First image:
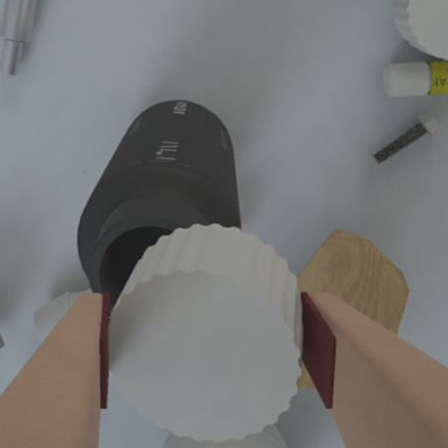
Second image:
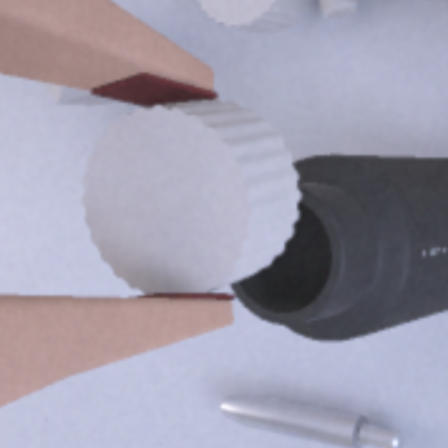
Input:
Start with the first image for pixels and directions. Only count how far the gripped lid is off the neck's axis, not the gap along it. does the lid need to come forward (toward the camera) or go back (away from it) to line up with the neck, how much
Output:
back, 2.4 mm
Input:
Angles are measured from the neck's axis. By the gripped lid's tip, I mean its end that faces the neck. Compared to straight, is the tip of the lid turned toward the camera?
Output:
Yes
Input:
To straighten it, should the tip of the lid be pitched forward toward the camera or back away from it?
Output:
The tip should be pitched back away from the camera.
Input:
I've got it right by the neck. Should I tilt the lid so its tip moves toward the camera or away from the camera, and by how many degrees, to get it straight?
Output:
Tip away from the camera, 4°
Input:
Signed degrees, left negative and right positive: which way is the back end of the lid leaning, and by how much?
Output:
-7°
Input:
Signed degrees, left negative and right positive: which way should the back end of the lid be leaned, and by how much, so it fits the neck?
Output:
+7°
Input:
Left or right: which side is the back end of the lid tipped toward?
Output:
Left
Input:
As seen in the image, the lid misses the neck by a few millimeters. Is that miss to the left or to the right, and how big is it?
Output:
To the right, 10.8 mm
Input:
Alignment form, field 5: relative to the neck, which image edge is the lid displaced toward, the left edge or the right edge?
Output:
Right edge
